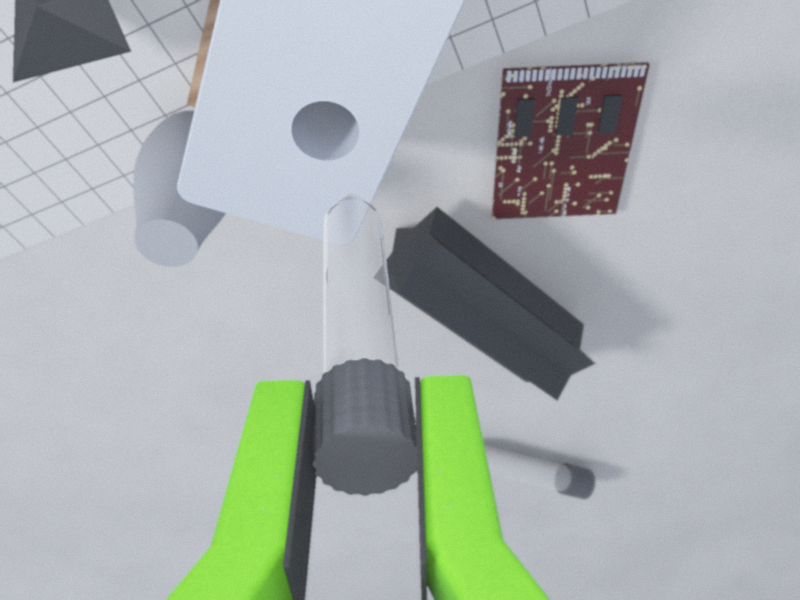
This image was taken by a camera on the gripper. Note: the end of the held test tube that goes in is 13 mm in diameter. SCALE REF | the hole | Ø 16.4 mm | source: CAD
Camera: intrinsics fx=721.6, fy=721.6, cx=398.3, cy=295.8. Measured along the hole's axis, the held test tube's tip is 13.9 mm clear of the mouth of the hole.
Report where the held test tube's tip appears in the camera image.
[351, 198]
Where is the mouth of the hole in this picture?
[325, 131]
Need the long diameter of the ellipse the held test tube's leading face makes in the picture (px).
14 px
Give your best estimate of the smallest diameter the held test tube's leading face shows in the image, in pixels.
12 px
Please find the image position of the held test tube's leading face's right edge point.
[357, 198]
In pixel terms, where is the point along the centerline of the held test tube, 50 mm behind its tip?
[359, 337]
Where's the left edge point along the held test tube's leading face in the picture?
[344, 197]
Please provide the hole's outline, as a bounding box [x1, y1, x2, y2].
[291, 100, 359, 160]
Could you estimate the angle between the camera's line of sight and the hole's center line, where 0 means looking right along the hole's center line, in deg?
31 degrees
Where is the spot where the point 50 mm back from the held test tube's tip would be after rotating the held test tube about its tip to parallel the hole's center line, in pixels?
[347, 356]
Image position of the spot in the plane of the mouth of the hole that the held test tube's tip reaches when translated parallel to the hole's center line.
[351, 165]
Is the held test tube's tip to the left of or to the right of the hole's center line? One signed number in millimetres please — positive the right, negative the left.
6.9
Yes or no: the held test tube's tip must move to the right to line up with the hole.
No
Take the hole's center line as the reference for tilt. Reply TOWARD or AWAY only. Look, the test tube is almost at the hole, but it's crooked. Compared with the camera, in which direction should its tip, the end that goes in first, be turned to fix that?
TOWARD
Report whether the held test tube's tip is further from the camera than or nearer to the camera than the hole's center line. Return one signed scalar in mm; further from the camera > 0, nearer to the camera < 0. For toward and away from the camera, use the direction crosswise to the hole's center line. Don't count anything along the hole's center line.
9.0
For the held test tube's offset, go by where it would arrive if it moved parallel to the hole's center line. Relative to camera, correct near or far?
Near
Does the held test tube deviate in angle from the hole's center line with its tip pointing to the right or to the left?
Left
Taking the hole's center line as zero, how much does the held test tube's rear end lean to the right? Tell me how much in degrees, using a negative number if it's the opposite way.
2
